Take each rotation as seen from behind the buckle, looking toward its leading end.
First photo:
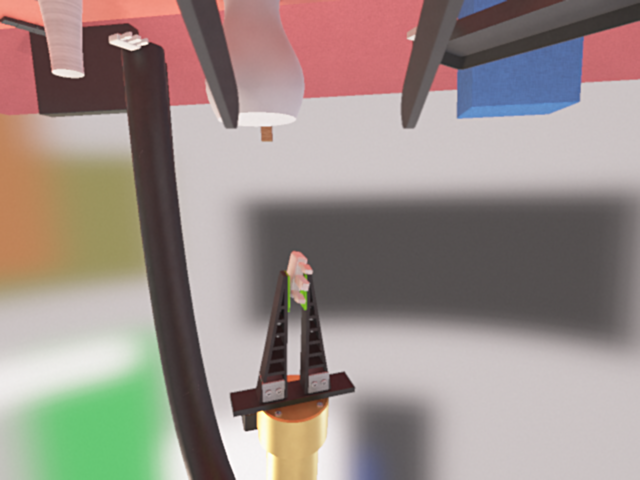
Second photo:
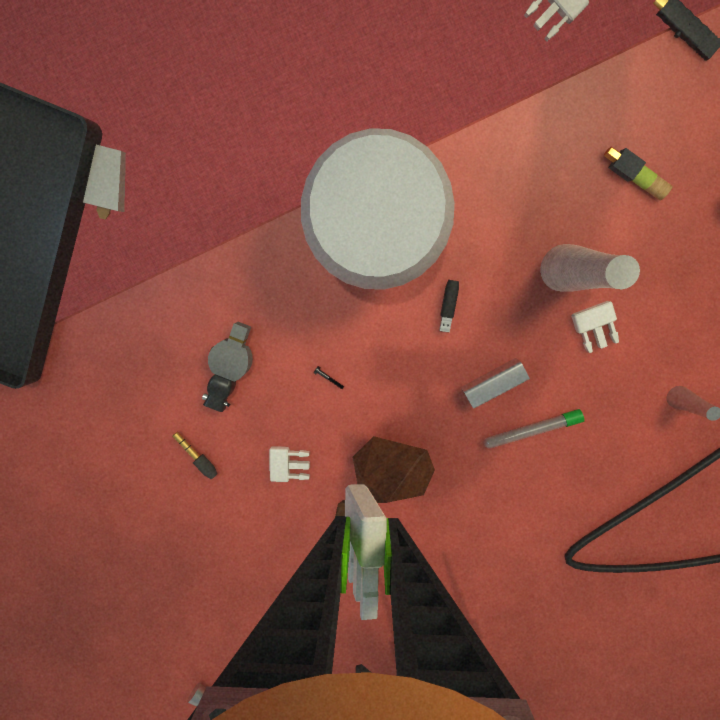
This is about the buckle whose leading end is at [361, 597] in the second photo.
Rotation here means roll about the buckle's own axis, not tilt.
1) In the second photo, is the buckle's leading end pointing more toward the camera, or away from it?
Away

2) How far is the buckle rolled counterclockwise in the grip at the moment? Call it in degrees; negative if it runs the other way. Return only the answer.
+13

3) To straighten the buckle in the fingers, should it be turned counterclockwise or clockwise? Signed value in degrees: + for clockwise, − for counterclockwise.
+13

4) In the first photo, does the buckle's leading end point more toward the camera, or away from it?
Toward
